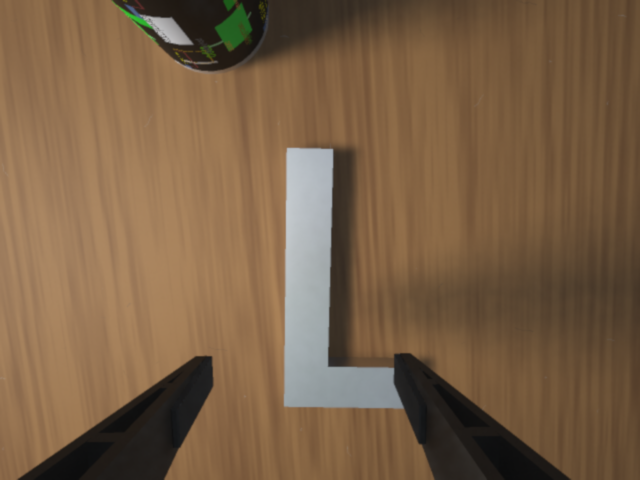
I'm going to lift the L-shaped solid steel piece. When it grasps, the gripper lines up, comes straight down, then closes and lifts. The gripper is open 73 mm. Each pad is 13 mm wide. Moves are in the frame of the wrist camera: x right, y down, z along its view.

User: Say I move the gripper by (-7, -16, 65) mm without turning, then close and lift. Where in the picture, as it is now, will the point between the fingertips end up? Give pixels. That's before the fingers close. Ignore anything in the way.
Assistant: (296, 302)

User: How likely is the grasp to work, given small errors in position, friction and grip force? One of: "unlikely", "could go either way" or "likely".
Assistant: likely
